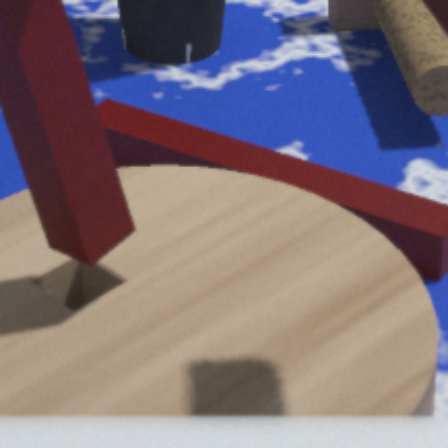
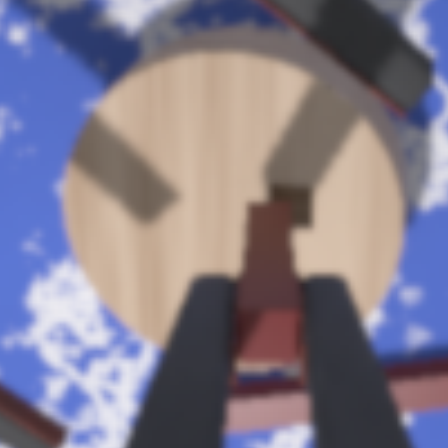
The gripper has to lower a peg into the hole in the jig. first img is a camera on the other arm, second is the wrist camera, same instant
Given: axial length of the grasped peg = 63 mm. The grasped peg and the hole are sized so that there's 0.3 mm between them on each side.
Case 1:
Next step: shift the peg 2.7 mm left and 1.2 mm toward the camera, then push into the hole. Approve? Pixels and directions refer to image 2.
No. That move goes the wrong way. Tilt the peg's back end 5 degrees left and 12 degrees away from the camera, pivoting on its tip. Shift the peg 2.7 mm right and 1.2 mm toward the camera. Then slide it straight in.

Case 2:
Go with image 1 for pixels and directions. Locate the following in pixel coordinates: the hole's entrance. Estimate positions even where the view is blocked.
(77,279)

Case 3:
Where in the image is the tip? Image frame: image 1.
(93,241)

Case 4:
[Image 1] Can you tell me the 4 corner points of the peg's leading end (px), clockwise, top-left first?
(49,250), (94,215), (136,232), (91,268)

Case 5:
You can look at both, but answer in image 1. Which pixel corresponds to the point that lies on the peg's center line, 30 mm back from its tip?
(24,37)

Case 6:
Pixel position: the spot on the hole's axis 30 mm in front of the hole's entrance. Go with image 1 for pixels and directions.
(67,74)

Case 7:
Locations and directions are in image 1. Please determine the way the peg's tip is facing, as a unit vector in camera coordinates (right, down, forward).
[0.28, 0.88, 0.39]

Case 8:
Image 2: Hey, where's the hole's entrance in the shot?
(290,207)

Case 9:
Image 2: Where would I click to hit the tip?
(268,223)

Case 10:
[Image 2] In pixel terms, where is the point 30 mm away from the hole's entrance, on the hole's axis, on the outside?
(265,277)

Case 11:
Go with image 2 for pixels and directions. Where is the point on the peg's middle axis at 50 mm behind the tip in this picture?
(268,306)

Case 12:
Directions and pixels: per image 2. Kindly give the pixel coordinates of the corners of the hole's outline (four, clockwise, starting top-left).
(268,184), (313,187), (312,229), (267,226)

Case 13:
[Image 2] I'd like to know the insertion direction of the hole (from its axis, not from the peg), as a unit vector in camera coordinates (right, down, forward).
[0.15, -0.43, 0.89]

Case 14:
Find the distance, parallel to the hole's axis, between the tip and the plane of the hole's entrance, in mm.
7.2 mm

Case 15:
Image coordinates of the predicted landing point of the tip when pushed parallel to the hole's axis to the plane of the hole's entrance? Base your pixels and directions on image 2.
(274,207)

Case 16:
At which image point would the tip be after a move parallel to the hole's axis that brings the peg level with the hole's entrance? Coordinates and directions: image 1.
(95,288)
